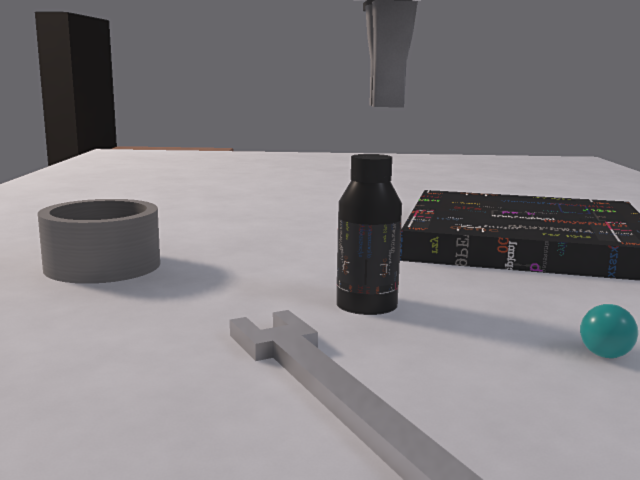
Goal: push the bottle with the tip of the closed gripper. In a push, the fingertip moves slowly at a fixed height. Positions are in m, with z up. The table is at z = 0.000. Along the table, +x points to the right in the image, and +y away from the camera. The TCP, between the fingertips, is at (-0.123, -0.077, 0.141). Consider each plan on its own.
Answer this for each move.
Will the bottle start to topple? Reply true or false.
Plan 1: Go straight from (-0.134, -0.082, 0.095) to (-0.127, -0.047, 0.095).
true
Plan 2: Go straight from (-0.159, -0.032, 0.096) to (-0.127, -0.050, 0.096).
true
